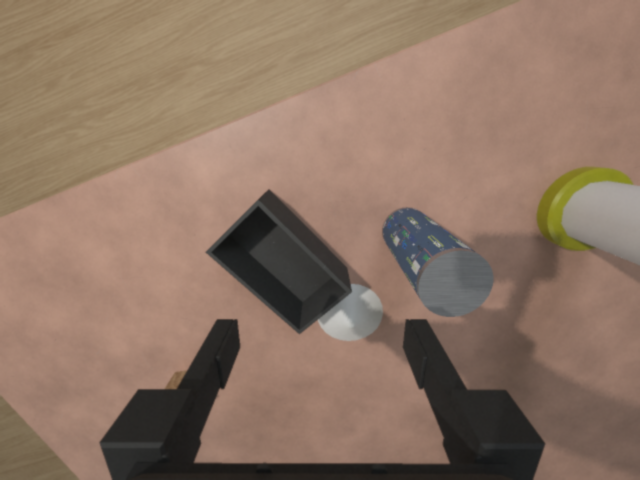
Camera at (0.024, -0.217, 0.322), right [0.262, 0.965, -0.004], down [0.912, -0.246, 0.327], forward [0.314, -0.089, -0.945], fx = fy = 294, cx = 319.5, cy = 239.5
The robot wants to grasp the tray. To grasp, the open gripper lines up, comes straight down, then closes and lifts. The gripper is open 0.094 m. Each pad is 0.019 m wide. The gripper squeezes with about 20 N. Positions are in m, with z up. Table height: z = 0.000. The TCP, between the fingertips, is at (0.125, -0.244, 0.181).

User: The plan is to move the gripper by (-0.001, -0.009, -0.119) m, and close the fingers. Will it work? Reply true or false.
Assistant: false

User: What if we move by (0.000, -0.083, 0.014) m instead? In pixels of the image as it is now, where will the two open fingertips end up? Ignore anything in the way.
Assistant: (91, 382) and (261, 382)

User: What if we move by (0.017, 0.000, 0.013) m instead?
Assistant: (243, 372) and (415, 372)
